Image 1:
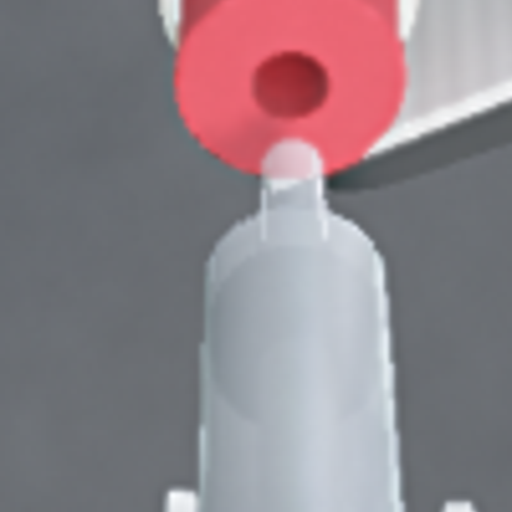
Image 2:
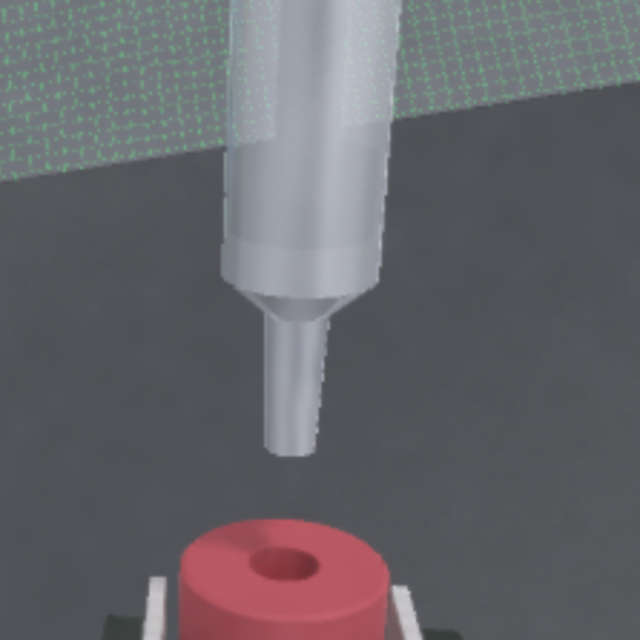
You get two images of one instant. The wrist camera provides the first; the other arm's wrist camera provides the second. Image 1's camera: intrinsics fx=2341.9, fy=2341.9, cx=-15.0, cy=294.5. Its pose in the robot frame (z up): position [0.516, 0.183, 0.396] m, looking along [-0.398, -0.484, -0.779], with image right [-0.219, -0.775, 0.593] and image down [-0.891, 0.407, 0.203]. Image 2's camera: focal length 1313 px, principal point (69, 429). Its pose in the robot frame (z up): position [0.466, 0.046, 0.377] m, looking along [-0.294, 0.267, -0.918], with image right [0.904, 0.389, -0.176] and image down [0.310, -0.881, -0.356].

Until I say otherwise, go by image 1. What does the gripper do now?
It's lined up and straight, so slide it straight in.
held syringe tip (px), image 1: (291, 163)
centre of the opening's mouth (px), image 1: (290, 85)
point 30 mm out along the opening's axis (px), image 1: (295, 321)
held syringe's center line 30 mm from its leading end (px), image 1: (297, 426)
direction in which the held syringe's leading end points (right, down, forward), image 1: [0.09, -0.59, 0.80]
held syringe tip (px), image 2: (290, 447)
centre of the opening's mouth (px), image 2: (283, 563)
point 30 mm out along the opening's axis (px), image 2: (302, 216)
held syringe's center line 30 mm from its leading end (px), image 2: (311, 69)
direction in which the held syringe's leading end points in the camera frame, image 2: [0.02, 0.92, 0.39]
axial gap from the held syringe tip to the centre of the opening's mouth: 10.8 mm
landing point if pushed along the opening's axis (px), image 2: (283, 563)
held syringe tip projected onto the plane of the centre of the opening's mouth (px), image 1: (290, 85)
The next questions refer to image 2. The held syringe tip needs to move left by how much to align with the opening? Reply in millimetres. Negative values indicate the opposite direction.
0.0
